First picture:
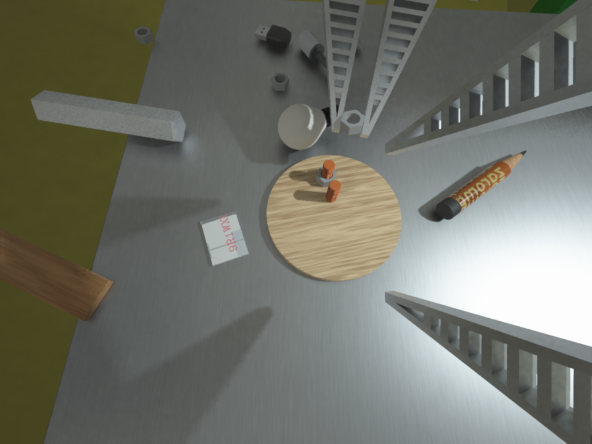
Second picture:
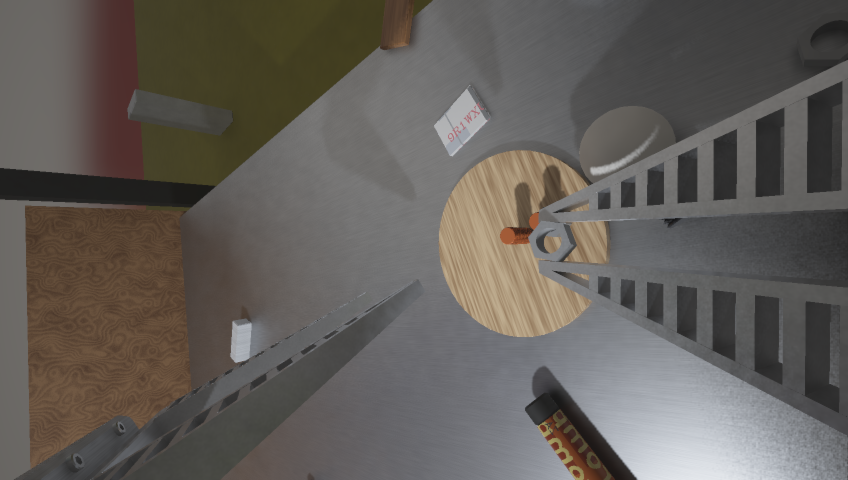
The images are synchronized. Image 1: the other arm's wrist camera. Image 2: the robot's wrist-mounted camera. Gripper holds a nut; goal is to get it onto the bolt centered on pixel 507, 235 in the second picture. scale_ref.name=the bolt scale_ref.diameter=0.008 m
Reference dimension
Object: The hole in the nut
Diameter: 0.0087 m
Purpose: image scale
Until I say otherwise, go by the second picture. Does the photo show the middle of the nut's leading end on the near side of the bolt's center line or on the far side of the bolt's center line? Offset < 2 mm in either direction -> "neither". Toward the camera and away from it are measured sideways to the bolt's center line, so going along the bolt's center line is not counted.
Near side

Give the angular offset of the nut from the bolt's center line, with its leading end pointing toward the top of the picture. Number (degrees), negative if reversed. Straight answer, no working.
-6

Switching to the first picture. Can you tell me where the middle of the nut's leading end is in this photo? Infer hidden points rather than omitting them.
(351, 126)

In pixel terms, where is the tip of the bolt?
(335, 184)

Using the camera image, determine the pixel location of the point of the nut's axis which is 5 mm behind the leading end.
(352, 120)

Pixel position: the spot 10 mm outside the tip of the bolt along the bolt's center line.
(338, 177)

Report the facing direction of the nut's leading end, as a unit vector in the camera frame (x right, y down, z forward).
[0.05, 0.43, 0.90]

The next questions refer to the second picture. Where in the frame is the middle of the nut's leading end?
(555, 242)

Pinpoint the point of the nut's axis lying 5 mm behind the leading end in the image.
(550, 241)

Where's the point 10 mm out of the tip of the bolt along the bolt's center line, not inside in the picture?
(495, 236)

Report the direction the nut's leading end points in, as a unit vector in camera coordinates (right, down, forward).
[0.64, 0.08, 0.76]

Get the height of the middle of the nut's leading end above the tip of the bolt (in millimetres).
19.7 mm

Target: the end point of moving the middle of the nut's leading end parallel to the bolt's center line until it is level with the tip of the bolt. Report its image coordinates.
(577, 241)

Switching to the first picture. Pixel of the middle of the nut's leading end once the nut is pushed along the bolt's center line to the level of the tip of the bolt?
(345, 146)
